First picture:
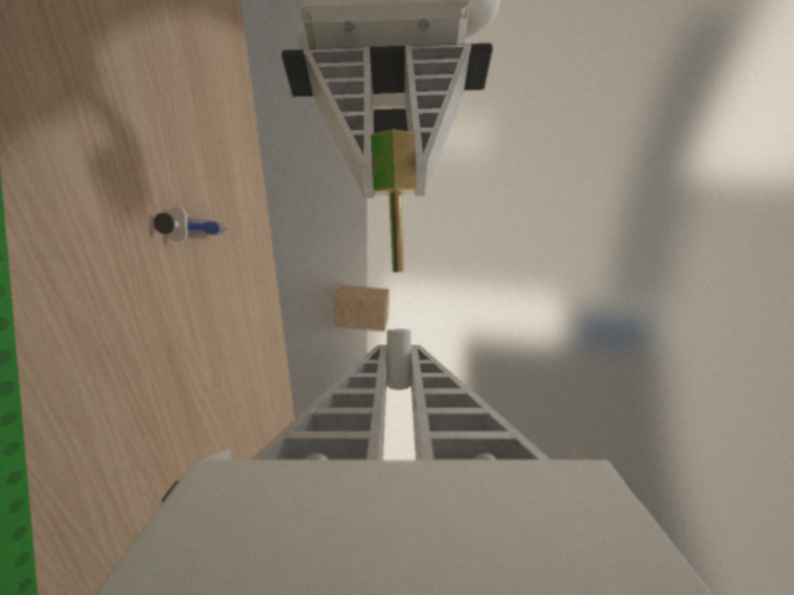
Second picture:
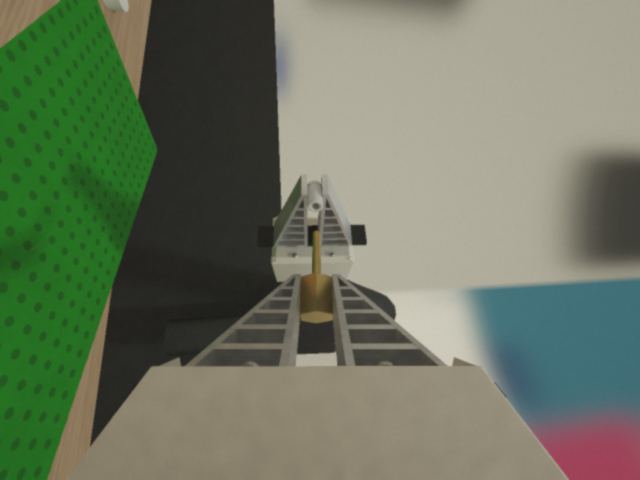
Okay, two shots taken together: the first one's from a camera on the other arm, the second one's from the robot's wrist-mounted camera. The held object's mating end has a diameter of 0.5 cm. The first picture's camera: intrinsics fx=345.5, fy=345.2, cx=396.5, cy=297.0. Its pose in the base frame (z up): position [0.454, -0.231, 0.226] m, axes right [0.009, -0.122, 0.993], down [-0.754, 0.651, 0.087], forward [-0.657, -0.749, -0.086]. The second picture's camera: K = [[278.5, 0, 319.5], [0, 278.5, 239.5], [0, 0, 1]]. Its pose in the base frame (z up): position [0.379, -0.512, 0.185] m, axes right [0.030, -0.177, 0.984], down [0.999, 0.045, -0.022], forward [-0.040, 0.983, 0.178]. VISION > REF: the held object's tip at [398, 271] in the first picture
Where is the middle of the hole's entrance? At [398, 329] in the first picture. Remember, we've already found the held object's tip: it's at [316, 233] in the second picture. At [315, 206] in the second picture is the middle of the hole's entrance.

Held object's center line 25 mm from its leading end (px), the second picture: [316, 269]
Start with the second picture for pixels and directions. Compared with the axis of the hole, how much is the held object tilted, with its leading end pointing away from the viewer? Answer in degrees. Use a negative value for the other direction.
-8.8
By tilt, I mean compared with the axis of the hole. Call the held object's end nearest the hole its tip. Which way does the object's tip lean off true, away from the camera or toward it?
Toward
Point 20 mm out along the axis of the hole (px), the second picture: [316, 227]
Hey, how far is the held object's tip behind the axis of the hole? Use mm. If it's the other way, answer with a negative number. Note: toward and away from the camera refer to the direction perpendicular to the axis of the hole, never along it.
1.0
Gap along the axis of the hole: 23.9 mm
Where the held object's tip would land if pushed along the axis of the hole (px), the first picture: [398, 329]
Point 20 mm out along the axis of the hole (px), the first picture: [398, 281]
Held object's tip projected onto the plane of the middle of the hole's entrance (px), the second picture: [314, 208]
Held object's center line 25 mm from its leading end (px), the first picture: [395, 209]
